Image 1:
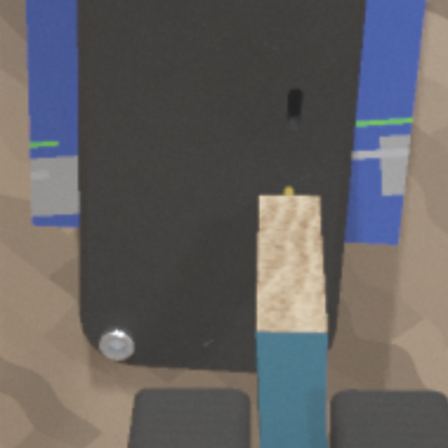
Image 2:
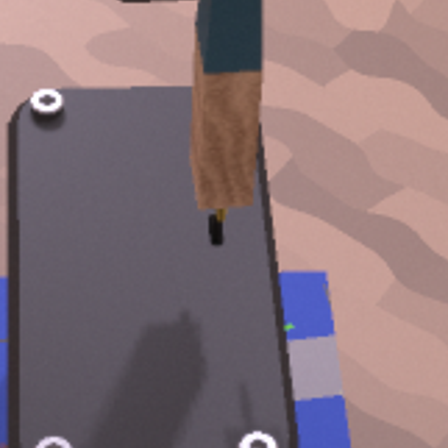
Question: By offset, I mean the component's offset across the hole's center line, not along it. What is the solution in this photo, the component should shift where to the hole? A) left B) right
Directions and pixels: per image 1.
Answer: B

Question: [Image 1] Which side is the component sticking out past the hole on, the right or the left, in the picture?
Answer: left

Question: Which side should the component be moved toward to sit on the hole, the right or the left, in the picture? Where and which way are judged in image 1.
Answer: right

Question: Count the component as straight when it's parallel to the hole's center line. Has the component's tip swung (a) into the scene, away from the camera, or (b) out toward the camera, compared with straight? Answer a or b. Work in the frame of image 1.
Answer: b

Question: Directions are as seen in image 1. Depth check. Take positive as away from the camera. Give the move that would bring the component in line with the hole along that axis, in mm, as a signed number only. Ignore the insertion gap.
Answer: -7

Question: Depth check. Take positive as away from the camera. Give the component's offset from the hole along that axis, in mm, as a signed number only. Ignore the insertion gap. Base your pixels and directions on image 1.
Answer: +7
